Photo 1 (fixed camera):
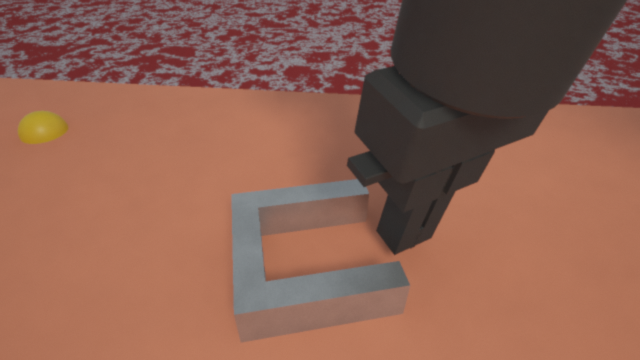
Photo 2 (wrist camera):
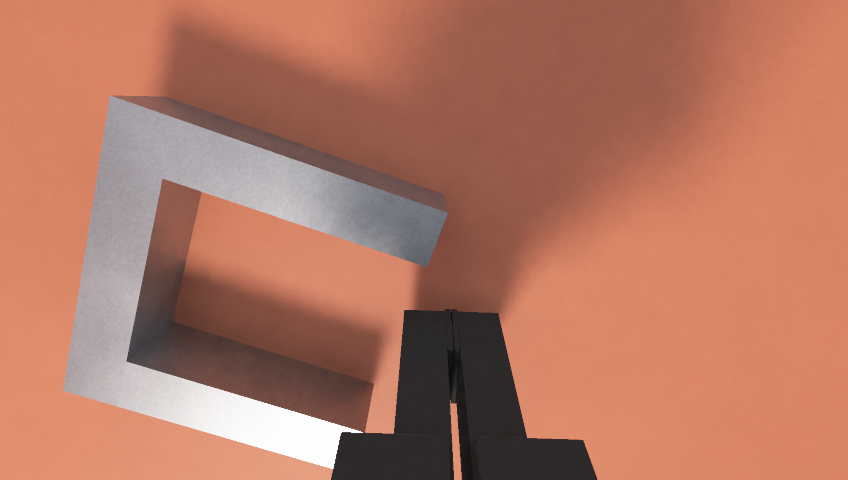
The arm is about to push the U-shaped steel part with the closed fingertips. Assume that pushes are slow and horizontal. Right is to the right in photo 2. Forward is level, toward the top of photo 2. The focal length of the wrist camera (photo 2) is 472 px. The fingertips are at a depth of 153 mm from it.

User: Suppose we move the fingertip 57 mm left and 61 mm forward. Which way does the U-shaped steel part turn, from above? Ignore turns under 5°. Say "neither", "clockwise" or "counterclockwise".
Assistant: counterclockwise
